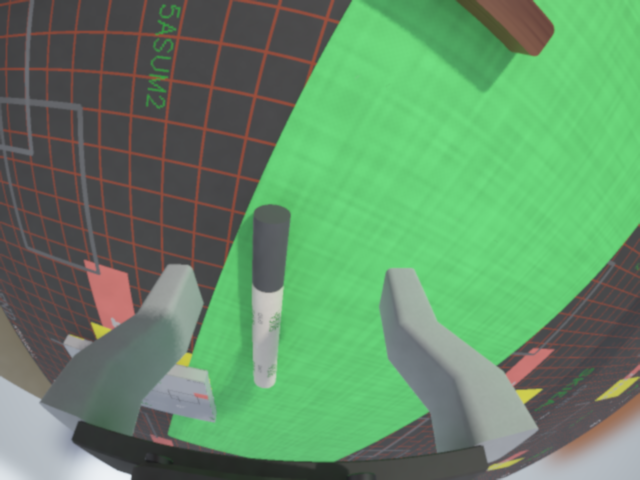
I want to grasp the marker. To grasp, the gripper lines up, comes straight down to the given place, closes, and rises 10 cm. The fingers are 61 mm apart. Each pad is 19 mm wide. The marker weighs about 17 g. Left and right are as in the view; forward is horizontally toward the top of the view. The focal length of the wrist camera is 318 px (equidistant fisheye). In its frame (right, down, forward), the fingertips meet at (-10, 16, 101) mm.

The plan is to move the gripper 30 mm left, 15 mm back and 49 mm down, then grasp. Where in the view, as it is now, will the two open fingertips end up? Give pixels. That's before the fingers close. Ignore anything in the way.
(179, 238) and (299, 239)

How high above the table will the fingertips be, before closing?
2 mm

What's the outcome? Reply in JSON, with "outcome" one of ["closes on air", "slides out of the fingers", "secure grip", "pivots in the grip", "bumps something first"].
{"outcome": "secure grip"}

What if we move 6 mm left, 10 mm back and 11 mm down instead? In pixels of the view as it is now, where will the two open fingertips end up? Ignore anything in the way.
(198, 285) and (358, 289)
